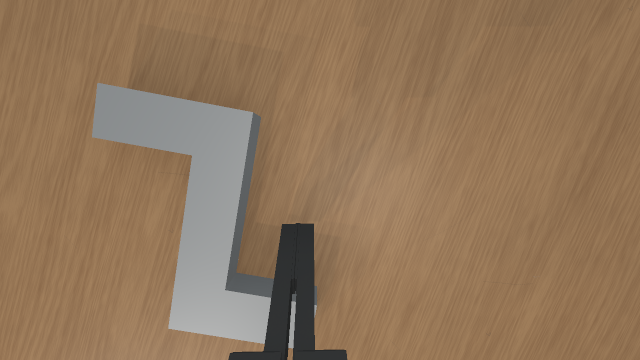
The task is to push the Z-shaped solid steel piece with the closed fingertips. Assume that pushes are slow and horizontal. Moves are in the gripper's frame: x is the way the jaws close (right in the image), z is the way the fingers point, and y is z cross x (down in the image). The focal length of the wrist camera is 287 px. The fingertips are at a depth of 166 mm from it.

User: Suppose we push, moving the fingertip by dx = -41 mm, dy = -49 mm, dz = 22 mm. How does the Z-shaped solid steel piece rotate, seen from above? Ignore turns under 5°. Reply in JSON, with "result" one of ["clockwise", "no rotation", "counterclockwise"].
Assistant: {"result": "counterclockwise"}

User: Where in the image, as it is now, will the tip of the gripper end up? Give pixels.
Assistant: (222, 136)

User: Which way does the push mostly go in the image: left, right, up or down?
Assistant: up

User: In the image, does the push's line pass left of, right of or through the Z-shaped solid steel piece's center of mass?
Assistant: Right of it
